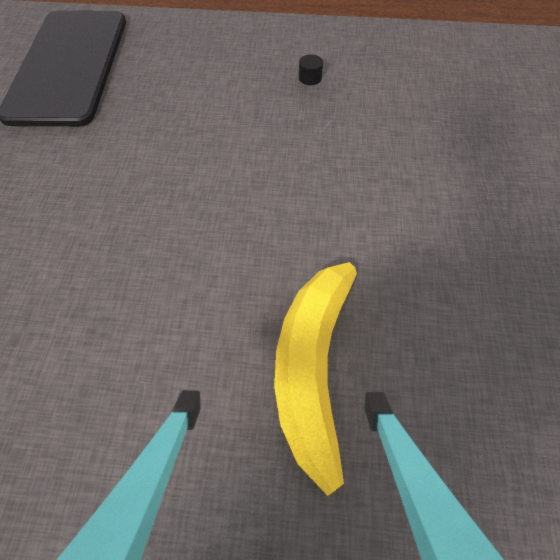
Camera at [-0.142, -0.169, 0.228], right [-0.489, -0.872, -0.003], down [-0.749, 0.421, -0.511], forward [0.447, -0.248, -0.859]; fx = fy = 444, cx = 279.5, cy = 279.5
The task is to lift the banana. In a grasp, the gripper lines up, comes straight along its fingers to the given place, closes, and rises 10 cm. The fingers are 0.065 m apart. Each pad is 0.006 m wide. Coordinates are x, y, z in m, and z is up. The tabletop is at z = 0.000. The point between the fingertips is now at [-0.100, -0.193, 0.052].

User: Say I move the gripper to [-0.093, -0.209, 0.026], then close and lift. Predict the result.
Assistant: The fingers miss it, and close on air.

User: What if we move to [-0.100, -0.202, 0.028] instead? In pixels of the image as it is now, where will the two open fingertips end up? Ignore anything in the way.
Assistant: [226, 405] and [371, 407]

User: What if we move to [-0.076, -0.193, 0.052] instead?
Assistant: [177, 350] and [332, 352]

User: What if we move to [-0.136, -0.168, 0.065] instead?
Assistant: [167, 524] and [370, 526]

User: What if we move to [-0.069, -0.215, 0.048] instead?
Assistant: [219, 318] and [364, 319]

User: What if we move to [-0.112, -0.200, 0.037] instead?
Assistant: [232, 427] and [387, 429]

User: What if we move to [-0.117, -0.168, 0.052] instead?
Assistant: [157, 473] and [334, 475]

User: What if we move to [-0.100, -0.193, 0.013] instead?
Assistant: [213, 422] and [351, 424]
